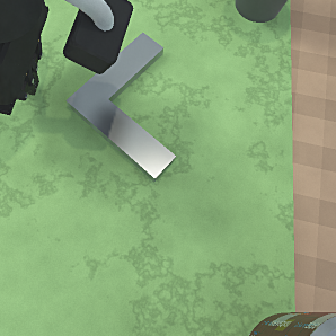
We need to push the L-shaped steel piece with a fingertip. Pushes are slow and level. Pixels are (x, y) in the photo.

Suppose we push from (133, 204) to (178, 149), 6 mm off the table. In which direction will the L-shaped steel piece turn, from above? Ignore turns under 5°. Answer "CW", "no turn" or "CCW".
CCW
